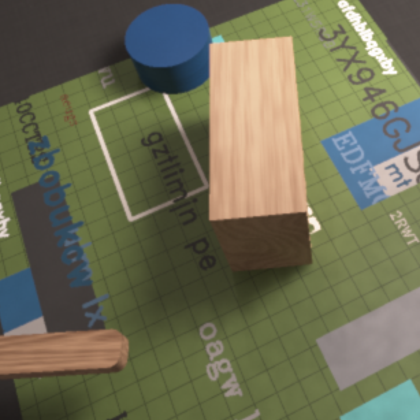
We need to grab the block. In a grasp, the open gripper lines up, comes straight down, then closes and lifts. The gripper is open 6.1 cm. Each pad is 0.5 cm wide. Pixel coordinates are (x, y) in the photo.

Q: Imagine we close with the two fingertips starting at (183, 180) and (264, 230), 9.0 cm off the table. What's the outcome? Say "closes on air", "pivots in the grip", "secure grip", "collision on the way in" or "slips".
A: closes on air
